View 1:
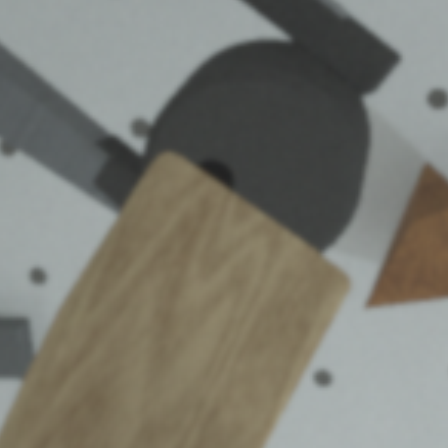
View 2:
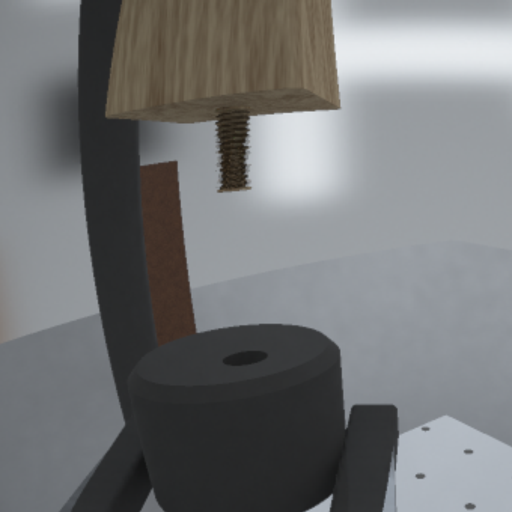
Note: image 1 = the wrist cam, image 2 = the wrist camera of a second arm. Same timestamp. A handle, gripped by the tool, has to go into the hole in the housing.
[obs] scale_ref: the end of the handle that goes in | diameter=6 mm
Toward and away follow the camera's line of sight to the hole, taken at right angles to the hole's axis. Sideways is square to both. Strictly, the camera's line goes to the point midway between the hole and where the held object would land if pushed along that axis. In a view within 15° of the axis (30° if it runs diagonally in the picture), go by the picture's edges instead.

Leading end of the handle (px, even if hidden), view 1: [221, 257]
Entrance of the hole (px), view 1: [212, 180]
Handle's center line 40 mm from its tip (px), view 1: [147, 397]
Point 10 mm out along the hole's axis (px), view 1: [200, 201]
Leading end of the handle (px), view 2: [234, 190]
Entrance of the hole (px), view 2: [245, 357]
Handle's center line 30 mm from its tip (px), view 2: [234, 14]
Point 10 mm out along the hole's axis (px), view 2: [238, 297]
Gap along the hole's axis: 26.5 mm
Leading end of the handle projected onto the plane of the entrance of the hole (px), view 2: [247, 346]
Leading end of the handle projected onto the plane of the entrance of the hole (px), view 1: [249, 194]

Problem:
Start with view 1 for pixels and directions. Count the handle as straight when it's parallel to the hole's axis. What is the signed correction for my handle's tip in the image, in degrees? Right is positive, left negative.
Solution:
-2°

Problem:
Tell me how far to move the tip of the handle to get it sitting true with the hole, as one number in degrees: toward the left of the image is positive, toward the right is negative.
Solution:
2°

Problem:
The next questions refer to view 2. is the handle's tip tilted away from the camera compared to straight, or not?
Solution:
yes

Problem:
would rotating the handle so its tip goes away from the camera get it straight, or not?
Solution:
no
